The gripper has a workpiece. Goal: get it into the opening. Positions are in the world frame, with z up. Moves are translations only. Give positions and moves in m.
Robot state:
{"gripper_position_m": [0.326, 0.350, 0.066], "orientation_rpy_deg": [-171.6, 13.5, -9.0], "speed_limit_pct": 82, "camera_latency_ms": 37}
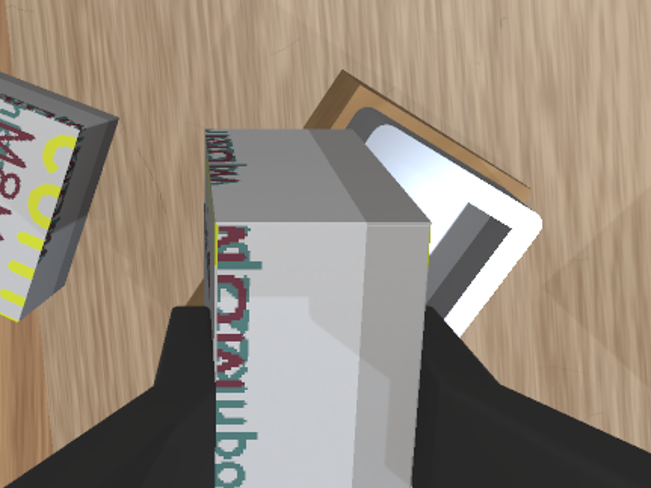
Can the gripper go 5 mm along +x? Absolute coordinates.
[0.331, 0.350, 0.066]
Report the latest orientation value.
[-171.6, 13.5, -9.0]
